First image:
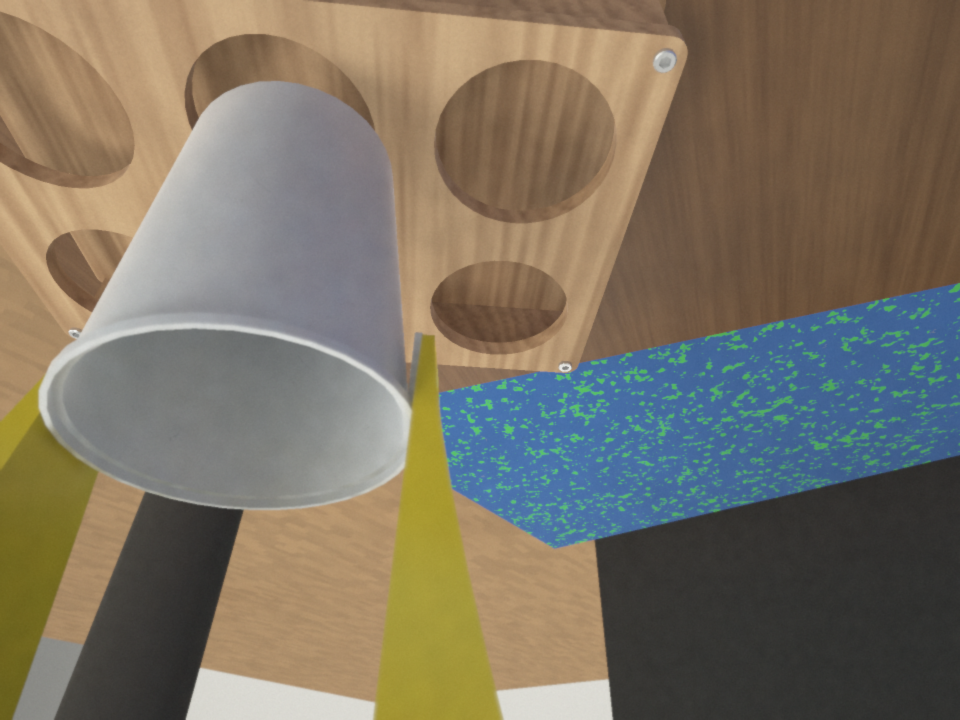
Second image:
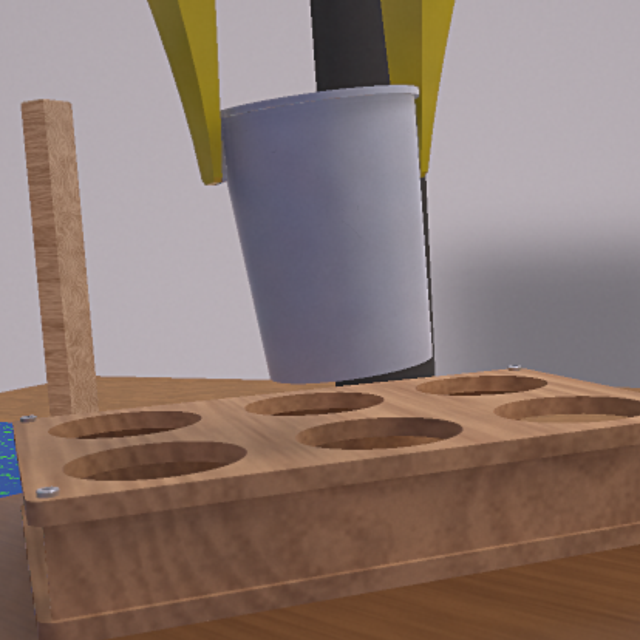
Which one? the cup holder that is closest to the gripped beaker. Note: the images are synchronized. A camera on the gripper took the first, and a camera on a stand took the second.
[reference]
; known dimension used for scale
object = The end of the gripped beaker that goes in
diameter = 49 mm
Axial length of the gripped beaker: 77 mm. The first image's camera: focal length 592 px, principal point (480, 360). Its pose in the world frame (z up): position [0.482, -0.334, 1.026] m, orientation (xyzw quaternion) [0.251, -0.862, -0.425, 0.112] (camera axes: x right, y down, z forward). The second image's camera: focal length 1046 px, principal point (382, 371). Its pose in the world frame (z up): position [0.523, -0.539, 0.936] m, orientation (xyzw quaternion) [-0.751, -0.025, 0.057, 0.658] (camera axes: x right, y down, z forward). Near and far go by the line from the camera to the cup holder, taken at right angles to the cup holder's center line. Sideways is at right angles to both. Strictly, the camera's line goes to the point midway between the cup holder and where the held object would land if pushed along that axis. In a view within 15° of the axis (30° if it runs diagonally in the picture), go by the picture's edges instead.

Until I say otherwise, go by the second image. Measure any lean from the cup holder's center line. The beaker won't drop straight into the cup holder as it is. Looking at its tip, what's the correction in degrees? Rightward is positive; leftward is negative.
-5°

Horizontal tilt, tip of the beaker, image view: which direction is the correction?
Left

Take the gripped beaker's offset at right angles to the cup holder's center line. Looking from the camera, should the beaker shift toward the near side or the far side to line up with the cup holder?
Far side

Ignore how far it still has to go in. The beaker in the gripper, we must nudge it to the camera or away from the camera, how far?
Away from the camera, 3.7 mm.

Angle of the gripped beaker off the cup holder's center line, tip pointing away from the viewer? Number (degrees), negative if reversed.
2

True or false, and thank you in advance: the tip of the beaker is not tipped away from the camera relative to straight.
False
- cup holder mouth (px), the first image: (283, 130)
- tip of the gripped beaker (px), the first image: (295, 175)
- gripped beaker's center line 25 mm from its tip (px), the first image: (283, 241)
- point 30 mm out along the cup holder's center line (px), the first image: (255, 197)
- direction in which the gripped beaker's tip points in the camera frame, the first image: [-0.07, -0.79, 0.61]
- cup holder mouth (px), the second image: (379, 432)
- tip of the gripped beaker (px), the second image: (351, 365)
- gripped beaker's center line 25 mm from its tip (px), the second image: (339, 282)
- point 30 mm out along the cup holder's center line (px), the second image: (373, 334)
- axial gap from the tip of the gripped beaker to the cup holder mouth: 0.0213 m
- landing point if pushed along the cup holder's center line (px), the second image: (355, 435)
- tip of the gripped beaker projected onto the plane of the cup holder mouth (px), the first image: (312, 129)
